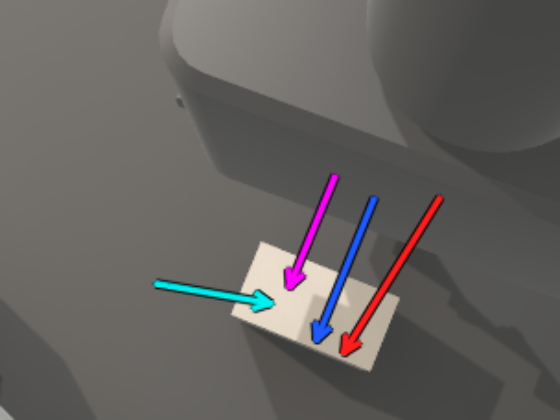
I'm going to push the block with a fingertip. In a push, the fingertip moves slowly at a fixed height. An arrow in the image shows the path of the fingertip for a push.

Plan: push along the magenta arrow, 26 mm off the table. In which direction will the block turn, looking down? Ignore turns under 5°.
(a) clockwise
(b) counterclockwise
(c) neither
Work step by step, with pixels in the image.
The push goes from (334, 176) to (289, 286).
In the image, it goes mostly down.
The center of mass is at (314, 309).
The push's line passes left of the center of mass.
Pushing down, left of the center of mass, turns it counterclockwise.
Answer: b
